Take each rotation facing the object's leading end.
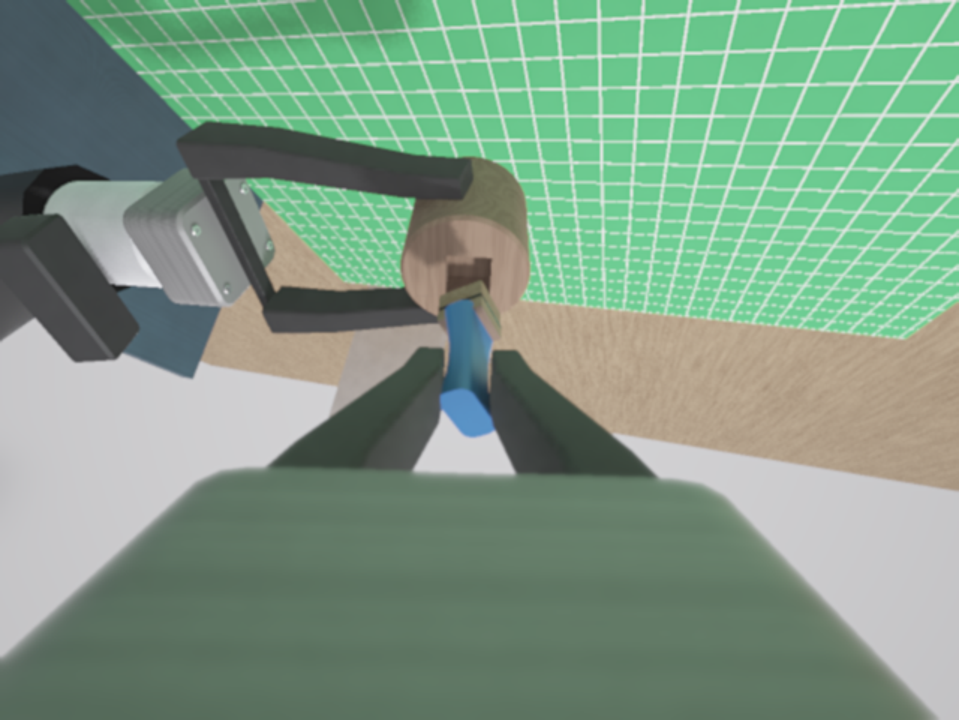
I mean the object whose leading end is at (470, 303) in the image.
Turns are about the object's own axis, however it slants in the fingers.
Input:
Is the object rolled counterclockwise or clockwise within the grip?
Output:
clockwise
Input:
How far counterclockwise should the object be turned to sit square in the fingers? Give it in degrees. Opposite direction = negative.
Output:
+27
